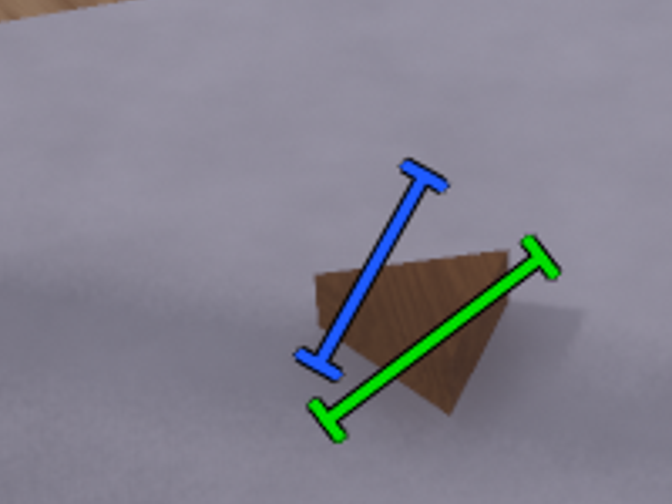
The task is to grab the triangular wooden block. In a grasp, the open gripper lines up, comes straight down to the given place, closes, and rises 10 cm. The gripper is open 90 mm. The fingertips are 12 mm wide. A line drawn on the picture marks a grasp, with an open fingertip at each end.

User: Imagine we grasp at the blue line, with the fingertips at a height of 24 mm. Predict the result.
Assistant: The fingers miss it, and close on air.
